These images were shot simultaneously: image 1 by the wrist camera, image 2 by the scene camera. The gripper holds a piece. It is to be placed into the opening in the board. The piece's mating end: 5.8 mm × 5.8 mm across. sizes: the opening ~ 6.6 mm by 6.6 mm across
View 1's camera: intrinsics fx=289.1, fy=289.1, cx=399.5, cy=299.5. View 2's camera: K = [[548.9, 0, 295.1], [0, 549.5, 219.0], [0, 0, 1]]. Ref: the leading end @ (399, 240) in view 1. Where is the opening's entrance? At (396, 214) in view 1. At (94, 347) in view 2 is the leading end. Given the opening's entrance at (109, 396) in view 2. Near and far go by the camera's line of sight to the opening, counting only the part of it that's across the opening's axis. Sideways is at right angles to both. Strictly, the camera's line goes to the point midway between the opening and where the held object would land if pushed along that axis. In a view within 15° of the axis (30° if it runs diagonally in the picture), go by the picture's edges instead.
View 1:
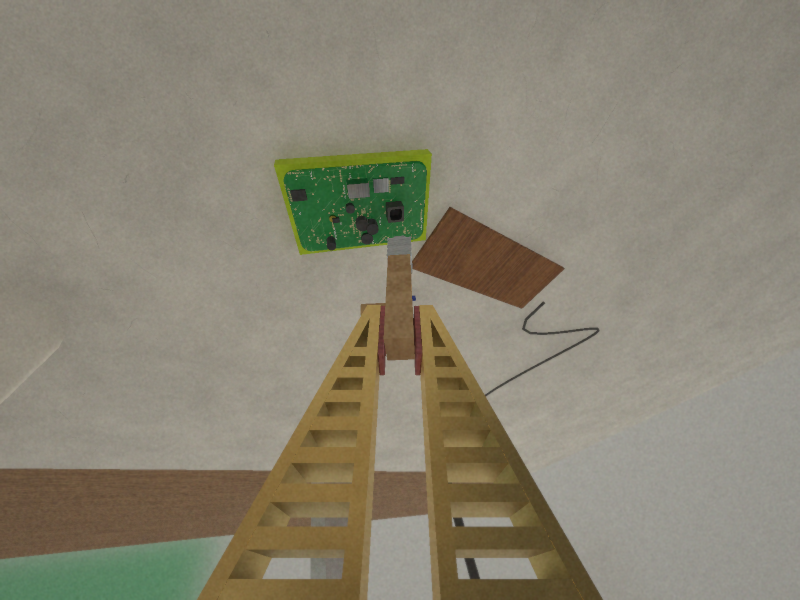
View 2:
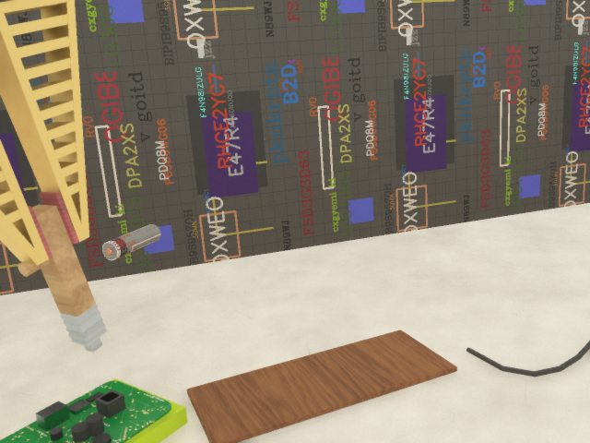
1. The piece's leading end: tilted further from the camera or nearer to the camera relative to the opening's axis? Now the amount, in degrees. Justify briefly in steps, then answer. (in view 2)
If it were straight, the piece would be seen about 66° from end-on
It's seen about 61° from end-on
Its back end leans 66 - 61 = 5° nearer to the camera, so its leading end points further from the camera
Final answer: further, 5 degrees
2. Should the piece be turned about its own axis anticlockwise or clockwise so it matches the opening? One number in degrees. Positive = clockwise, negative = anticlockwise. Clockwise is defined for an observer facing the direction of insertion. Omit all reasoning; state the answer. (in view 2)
4
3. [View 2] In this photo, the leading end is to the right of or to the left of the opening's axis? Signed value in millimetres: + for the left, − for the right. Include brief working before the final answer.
Leading end at (94, 347), opening at (109, 396)
Gap along the axis ≈ 25.9 mm
Pushed straight in, it lands at (103, 400)
Its miss has a component of 6.3 px to the left
Scale that way ≈ 2.42 px/mm
Offset = 6.3 / 2.42 = 2.6 mm
Final answer: 2.6
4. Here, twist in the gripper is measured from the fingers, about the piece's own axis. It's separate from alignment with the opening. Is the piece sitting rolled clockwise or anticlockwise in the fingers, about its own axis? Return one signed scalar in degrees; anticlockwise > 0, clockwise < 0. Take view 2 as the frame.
4
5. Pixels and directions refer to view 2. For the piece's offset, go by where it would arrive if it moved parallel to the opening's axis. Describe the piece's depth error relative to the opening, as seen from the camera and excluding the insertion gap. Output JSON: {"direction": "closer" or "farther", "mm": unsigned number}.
{"direction": "closer", "mm": 1.9}
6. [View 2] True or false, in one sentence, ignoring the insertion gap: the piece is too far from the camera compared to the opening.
False, it is not too far from the camera.
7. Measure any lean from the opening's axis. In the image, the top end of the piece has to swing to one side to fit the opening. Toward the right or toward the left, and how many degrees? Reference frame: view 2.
Toward the right, 10°
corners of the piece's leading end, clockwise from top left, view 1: (393, 235), (405, 235), (406, 245), (394, 246)
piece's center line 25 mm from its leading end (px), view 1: (399, 272)
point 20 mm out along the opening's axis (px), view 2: (102, 356)
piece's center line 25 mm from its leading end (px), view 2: (73, 298)
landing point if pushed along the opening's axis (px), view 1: (390, 215)
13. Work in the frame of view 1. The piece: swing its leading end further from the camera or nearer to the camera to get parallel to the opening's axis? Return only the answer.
nearer
